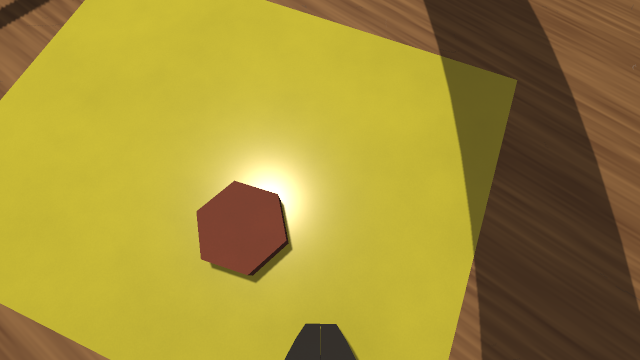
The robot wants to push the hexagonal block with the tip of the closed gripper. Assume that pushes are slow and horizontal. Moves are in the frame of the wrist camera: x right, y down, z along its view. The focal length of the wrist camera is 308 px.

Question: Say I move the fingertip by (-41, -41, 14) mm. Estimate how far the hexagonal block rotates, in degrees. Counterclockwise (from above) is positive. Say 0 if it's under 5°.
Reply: -21

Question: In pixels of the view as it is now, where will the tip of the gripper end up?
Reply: (243, 243)
